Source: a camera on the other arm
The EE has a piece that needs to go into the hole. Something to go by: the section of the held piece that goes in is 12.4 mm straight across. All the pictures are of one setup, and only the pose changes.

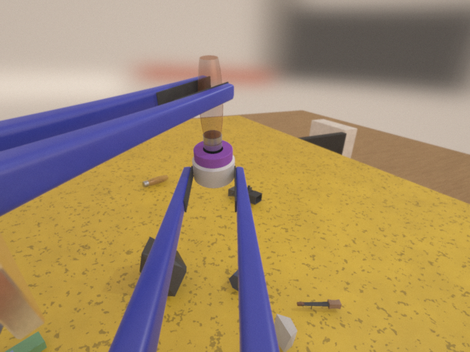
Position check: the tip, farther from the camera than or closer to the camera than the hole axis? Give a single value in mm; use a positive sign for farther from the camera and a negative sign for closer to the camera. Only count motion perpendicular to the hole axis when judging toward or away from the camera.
0.0
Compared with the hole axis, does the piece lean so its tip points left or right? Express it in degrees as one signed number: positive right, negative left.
0
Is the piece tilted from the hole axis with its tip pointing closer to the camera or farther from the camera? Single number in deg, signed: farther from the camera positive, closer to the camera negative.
0
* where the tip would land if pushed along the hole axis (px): (213, 148)
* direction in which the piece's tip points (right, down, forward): [0.00, 0.80, 0.60]

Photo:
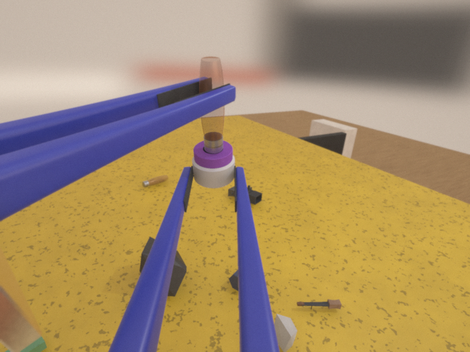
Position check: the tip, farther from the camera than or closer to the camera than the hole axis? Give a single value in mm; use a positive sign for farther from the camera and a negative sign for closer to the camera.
-2.7
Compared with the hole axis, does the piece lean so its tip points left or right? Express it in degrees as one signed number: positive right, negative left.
-1
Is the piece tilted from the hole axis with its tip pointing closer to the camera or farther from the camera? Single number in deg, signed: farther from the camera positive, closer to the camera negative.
1
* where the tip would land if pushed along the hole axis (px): (213, 150)
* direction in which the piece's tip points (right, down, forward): [-0.01, 0.79, 0.61]

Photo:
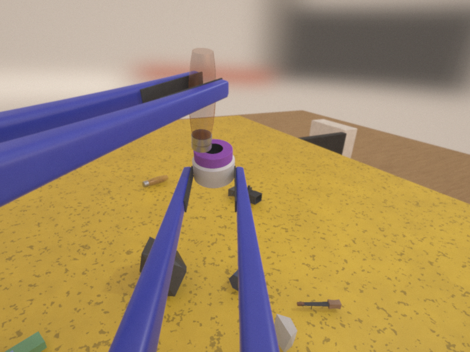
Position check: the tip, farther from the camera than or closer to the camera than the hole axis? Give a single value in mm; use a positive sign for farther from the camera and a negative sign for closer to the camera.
-12.3
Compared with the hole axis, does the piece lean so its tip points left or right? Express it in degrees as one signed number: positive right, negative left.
-4
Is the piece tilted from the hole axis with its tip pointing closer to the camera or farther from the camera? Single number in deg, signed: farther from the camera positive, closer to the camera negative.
4
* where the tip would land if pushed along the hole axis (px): (202, 159)
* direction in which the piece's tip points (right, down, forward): [-0.08, 0.76, 0.64]

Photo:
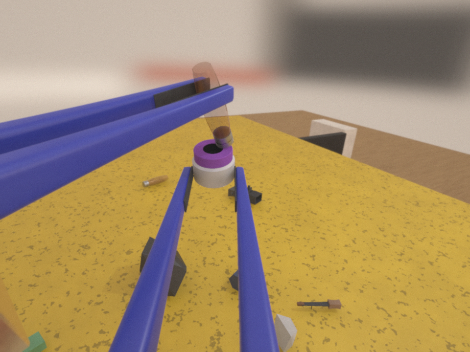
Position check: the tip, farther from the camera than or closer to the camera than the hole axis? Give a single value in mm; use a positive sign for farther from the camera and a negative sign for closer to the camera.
4.6
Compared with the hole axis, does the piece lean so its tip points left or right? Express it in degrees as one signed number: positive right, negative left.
12
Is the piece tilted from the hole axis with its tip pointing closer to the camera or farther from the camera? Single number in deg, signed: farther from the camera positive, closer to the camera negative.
15
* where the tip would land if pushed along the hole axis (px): (224, 144)
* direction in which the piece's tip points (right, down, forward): [0.20, 0.60, 0.78]

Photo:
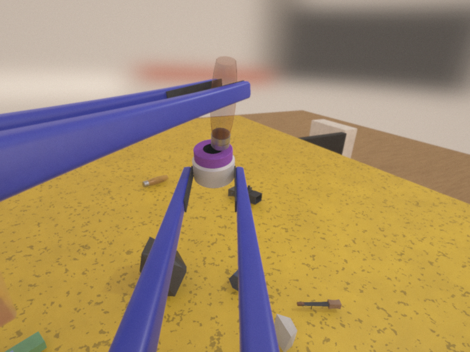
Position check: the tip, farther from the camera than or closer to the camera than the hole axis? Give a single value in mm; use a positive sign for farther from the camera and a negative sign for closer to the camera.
-2.0
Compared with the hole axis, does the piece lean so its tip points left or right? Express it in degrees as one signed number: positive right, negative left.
-4
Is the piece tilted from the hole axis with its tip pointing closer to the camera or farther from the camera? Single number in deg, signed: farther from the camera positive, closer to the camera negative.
11
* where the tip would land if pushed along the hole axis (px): (220, 149)
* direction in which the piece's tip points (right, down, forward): [-0.08, 0.67, 0.73]

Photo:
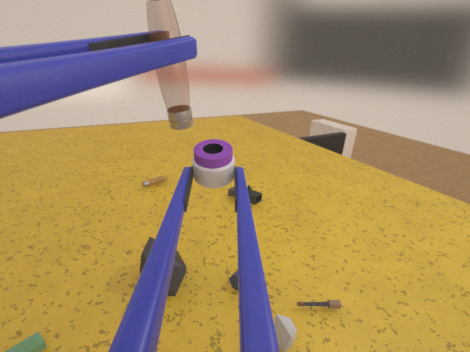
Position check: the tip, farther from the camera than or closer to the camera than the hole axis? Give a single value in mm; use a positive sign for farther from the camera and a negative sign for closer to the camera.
-24.5
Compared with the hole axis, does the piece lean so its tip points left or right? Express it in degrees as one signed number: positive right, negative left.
4
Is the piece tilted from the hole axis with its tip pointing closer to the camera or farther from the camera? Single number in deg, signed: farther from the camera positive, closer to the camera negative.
-5
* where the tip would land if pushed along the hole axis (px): (187, 171)
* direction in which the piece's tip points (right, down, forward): [0.08, 0.84, 0.53]

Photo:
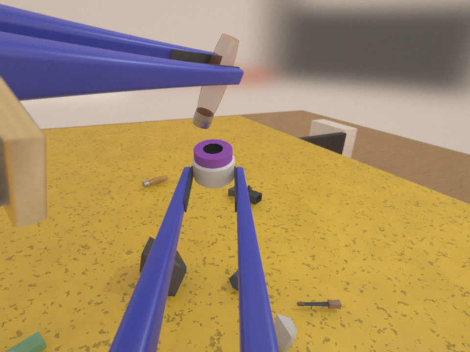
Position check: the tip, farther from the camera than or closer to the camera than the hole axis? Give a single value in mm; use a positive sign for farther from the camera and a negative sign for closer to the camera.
10.2
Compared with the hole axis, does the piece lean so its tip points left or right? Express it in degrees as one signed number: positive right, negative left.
-21
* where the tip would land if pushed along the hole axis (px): (202, 141)
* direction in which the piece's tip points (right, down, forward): [-0.35, 0.76, 0.54]

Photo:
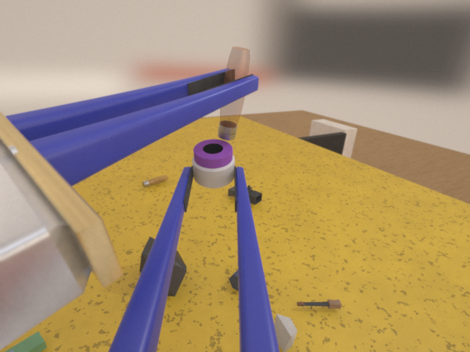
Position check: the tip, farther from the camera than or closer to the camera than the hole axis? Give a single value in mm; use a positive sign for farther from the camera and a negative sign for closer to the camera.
8.8
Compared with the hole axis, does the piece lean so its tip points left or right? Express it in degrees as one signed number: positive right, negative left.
-10
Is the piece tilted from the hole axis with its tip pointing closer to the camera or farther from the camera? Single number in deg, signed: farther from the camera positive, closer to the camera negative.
-4
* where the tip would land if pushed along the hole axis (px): (226, 141)
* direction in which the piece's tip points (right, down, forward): [-0.16, 0.84, 0.53]
